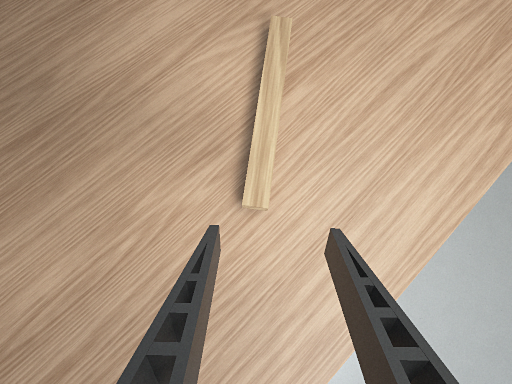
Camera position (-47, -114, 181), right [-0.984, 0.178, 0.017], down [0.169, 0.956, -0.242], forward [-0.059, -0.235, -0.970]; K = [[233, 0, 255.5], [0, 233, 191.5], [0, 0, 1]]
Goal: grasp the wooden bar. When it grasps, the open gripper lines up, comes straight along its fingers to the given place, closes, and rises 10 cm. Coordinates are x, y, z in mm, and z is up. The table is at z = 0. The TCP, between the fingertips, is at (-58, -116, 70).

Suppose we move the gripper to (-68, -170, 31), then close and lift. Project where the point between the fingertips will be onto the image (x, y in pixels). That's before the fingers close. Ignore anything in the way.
(267, 161)

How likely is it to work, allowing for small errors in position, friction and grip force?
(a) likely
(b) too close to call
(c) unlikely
c
